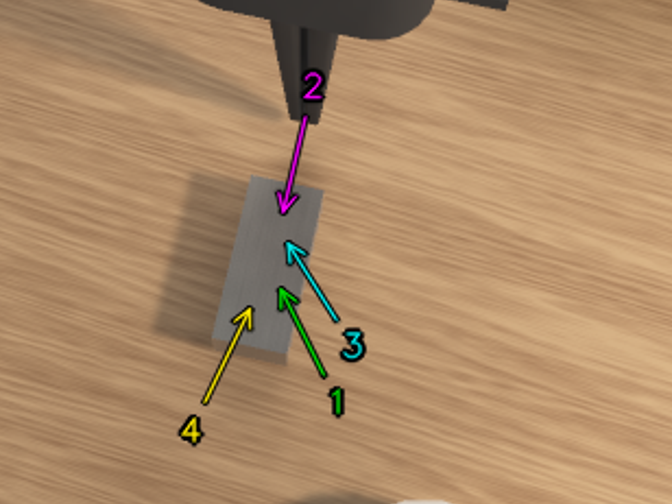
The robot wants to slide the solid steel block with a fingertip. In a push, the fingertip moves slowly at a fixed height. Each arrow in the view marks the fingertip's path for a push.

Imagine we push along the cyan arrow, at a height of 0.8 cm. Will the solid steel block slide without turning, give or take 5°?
No

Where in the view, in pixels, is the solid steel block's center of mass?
[268, 270]

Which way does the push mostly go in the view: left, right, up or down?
up

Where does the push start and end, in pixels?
From [336, 320] to [288, 243]
